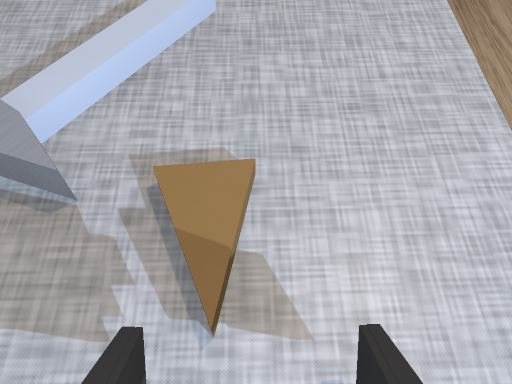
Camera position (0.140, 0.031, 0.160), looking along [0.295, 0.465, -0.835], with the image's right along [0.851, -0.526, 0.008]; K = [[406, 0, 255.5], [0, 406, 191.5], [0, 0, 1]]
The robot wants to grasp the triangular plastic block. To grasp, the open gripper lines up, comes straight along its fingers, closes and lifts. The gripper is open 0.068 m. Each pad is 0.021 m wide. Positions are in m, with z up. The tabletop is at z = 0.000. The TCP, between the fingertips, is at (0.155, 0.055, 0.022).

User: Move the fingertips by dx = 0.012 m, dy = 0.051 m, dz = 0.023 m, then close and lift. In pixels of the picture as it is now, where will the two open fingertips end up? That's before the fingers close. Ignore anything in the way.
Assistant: (104, 187) and (303, 186)

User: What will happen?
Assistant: The fingers miss it, and close on air.
